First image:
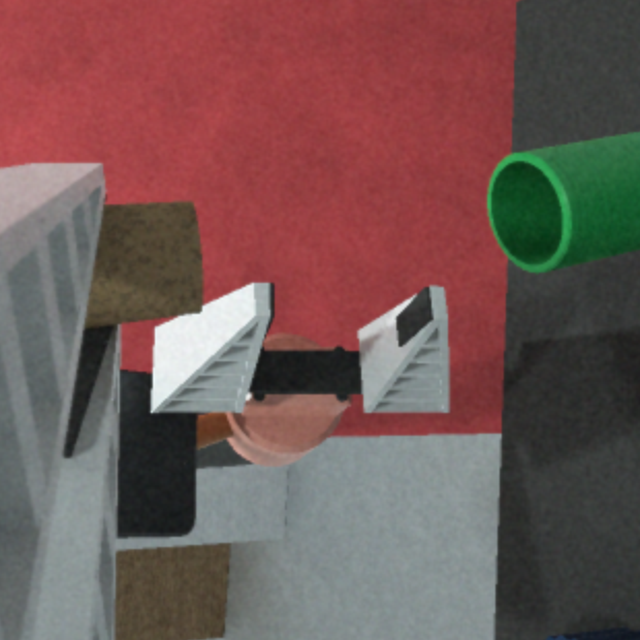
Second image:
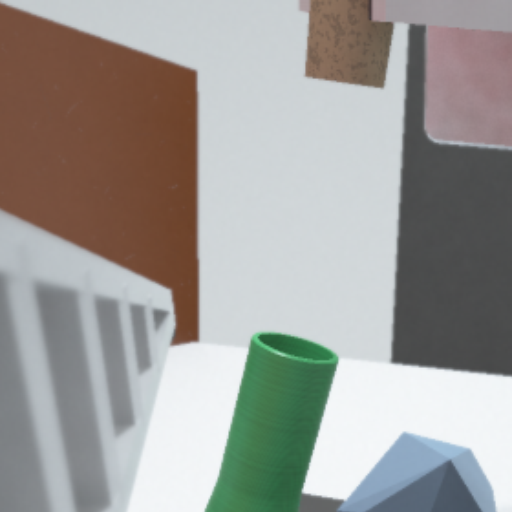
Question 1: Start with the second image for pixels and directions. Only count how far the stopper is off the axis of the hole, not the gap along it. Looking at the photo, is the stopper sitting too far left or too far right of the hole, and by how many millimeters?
Too far left, 4.2 mm
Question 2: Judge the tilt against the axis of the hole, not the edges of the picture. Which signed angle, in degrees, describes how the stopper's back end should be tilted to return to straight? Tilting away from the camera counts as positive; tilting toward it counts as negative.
+4°
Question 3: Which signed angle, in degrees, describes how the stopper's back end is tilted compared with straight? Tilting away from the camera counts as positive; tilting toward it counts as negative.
-4°
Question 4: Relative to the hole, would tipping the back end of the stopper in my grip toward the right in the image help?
Yes
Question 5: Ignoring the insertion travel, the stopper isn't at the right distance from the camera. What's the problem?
It's too close to the camera.
